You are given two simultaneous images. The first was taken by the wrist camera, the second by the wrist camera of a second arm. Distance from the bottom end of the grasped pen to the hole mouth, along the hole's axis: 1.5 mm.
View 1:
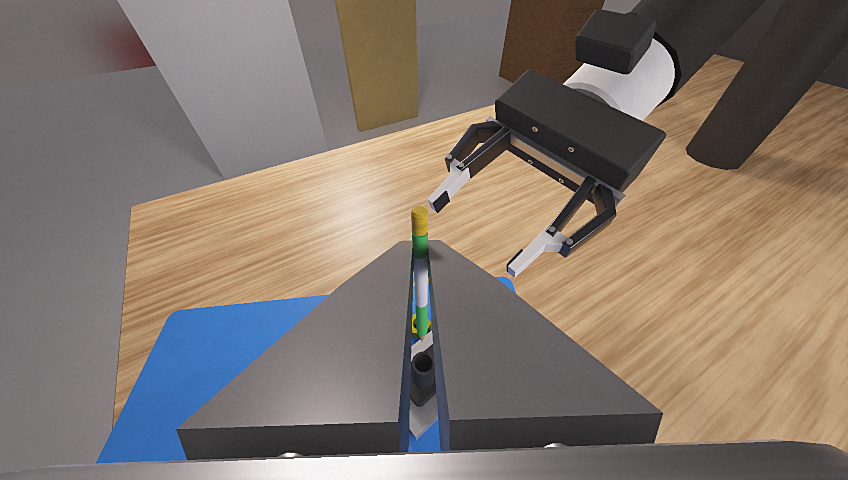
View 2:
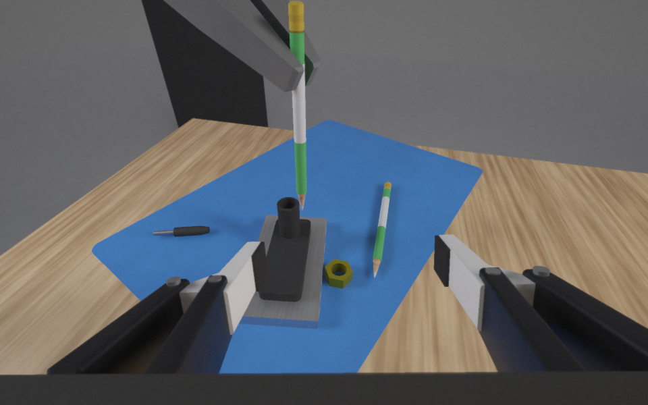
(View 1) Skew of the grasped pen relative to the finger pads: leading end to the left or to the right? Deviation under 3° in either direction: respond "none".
none
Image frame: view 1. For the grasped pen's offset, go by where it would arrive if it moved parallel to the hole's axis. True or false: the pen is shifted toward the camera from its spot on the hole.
False
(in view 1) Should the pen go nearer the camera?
Yes
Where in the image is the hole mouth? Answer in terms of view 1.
(423, 362)
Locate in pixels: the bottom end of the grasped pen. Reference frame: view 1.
(422, 342)
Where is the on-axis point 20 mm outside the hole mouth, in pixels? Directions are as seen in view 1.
(423, 351)
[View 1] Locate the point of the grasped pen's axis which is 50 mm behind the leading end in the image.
(421, 308)
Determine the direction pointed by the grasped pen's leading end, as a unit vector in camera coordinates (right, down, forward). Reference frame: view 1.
[0.00, 0.66, 0.75]
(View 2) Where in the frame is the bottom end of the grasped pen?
(302, 210)
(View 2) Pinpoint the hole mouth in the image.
(288, 203)
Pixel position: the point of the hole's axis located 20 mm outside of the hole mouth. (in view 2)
(286, 182)
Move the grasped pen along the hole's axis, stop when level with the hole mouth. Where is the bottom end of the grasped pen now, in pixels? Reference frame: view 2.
(302, 211)
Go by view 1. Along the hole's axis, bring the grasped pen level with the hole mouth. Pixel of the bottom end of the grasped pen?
(422, 343)
